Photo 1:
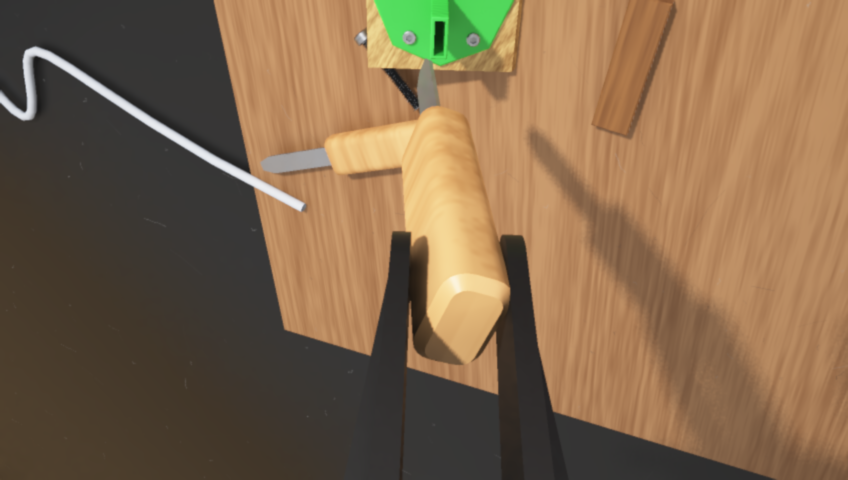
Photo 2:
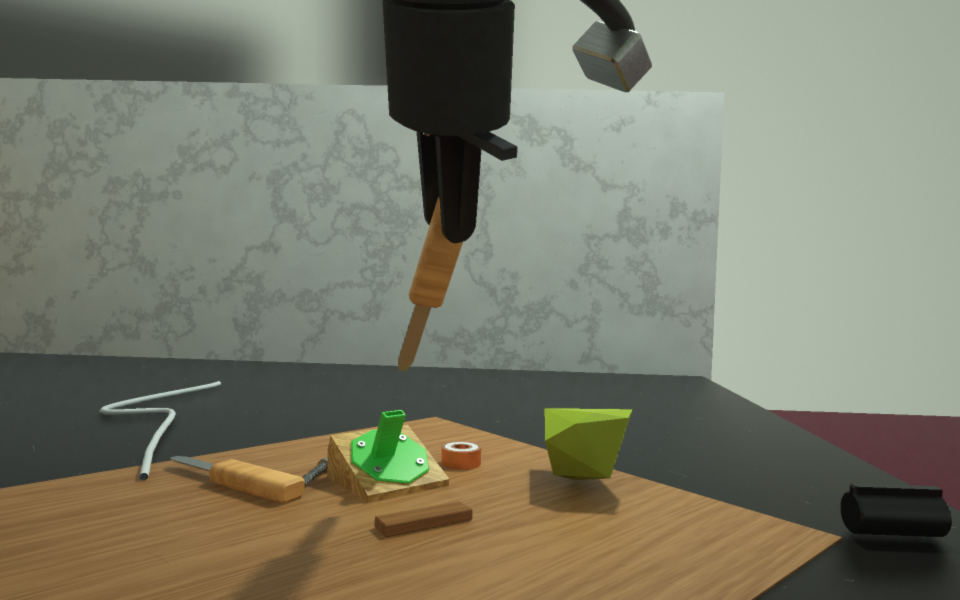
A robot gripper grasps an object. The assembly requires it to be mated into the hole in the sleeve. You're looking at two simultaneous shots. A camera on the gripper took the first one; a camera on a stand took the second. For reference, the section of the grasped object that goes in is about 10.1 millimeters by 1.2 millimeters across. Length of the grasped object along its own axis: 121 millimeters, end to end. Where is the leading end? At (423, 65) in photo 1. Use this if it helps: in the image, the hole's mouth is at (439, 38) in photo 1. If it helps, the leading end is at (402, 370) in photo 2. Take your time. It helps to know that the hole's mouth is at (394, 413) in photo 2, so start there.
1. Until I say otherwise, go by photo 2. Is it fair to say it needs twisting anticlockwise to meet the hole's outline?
Yes
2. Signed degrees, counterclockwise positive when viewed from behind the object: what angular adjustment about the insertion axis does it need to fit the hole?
+19.7
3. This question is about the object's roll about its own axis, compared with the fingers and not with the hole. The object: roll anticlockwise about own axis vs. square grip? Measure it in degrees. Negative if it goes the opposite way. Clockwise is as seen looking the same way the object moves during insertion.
-19.7
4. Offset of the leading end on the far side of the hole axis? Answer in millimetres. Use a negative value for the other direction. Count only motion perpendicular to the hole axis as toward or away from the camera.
5.0
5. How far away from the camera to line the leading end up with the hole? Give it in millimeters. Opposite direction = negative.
-5.0
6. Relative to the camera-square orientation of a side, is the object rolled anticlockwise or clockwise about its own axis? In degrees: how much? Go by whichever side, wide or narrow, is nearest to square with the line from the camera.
17.0° anticlockwise
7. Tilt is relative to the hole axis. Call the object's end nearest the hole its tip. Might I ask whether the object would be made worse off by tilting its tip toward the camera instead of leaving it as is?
No
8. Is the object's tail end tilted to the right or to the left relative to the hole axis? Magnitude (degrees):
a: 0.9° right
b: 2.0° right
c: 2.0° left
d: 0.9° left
b
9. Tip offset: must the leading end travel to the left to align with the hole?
No
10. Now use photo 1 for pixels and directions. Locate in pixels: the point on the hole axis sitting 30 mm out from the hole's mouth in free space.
(439, 69)
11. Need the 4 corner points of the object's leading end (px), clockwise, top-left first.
(425, 58), (426, 58), (421, 72), (419, 72)
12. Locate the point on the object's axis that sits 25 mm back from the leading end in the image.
(427, 97)
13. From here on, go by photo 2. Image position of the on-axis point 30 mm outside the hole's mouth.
(404, 374)
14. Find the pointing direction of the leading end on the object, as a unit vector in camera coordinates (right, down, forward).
[-0.31, 0.85, 0.43]
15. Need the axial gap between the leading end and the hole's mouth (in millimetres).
29.6
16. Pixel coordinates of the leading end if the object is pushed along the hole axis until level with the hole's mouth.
(391, 408)
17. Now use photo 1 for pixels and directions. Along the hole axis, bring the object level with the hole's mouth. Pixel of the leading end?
(424, 35)
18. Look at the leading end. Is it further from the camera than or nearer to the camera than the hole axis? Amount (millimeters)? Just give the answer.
1.2 mm nearer
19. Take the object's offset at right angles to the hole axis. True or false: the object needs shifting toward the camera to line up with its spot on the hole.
False
